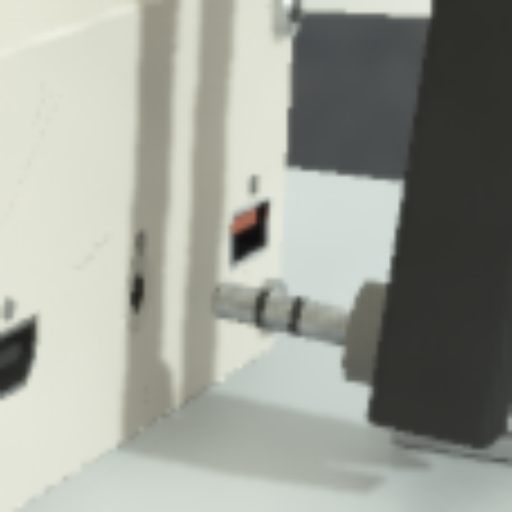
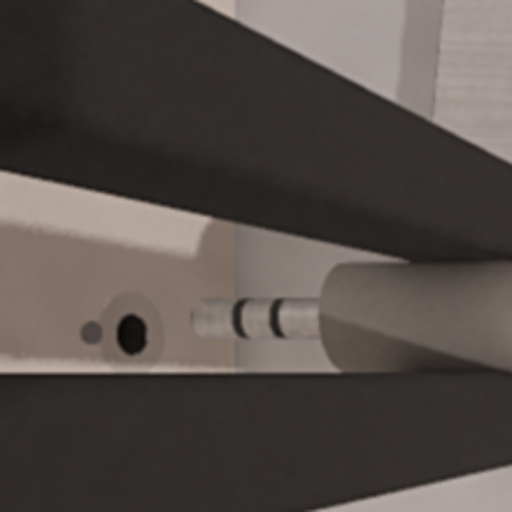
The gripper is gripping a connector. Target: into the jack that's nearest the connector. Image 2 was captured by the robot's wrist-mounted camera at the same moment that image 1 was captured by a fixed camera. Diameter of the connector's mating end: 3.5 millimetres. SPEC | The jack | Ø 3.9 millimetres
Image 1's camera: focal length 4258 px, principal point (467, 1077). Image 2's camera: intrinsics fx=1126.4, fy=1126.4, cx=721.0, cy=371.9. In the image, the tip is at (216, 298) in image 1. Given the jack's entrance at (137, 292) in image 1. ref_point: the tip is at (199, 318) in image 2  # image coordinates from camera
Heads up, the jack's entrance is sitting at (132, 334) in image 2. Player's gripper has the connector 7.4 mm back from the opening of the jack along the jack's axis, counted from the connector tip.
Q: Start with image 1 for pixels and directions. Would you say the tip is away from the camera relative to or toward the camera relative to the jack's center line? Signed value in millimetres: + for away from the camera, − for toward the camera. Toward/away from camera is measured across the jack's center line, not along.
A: 1.3
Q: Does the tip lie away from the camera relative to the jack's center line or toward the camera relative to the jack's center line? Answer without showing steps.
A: away
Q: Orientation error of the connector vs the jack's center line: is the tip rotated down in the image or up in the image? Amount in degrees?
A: 5.7 deg up
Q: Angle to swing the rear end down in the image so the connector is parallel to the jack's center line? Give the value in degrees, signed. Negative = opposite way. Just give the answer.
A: -5.7
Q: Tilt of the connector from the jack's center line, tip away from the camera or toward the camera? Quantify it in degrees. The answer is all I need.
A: 1.1 deg toward
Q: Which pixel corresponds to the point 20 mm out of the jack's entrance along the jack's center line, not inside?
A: (341, 317)
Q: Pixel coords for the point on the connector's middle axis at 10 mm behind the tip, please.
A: (317, 321)
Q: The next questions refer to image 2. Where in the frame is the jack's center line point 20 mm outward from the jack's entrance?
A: (324, 332)
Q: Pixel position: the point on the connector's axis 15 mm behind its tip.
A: (357, 317)
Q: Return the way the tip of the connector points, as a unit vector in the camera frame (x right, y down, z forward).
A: [-0.99, 0.00, 0.17]
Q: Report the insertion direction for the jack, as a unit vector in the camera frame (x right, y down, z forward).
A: [-0.96, 0.00, 0.27]
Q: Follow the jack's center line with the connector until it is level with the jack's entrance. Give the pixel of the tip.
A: (131, 320)
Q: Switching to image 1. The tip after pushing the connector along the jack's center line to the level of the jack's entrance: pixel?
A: (141, 289)
